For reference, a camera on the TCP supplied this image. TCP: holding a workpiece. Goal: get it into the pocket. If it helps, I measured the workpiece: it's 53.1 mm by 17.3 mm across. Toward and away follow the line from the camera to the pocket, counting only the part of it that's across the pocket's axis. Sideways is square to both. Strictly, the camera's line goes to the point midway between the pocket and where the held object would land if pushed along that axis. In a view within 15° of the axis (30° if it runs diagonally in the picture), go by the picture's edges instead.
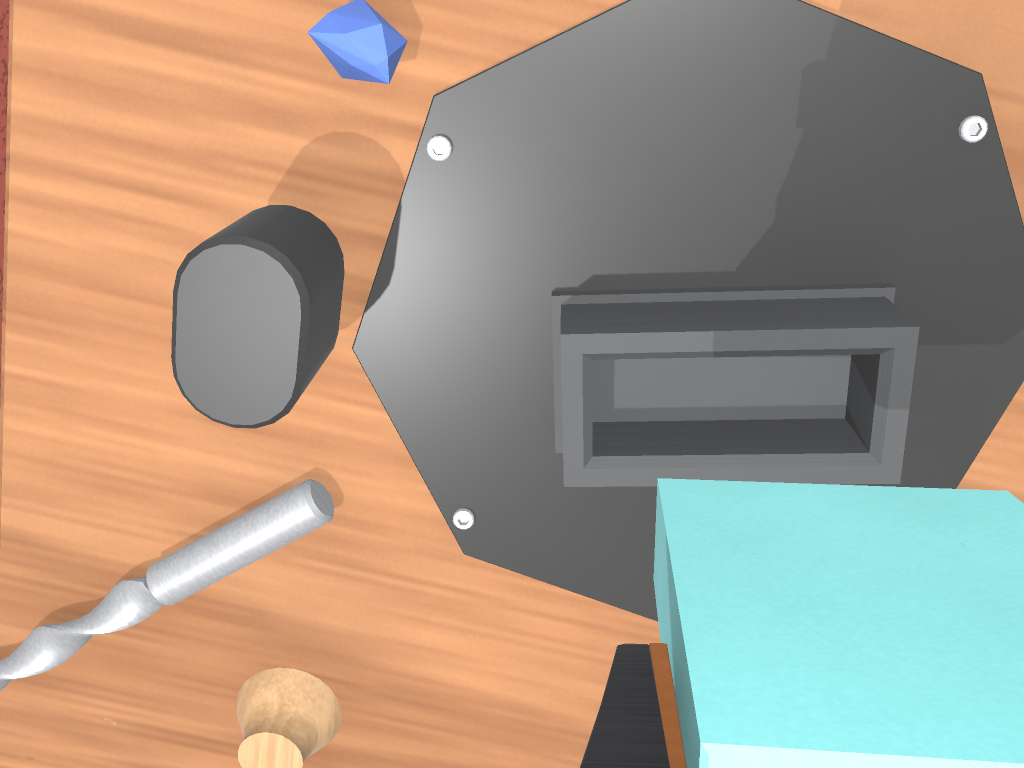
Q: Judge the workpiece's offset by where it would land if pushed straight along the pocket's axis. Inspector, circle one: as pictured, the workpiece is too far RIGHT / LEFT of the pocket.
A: Right
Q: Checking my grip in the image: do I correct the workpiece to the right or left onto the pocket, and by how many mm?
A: Left, 5 mm
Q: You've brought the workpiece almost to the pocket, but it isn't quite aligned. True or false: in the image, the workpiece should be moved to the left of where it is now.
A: True
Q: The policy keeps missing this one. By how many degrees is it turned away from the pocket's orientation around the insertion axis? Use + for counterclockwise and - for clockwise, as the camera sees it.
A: -2°
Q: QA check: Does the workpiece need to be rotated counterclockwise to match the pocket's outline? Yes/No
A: Yes
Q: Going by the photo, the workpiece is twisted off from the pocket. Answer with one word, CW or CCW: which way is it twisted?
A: CW
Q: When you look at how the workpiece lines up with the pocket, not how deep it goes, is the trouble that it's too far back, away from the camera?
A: Yes
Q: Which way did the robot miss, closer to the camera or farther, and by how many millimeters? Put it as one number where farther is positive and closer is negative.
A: +4 mm
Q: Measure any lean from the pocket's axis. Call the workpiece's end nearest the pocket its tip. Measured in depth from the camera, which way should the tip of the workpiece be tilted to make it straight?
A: Toward the camera
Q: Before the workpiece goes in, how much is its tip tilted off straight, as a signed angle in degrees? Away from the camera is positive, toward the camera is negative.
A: +10°
